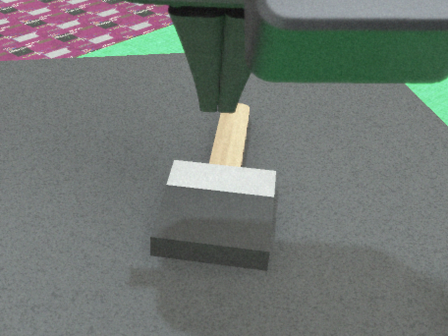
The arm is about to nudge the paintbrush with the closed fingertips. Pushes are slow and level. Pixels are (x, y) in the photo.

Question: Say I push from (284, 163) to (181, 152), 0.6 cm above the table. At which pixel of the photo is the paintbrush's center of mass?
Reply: (221, 185)

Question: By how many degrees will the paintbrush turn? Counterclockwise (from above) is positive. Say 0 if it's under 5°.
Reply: 35
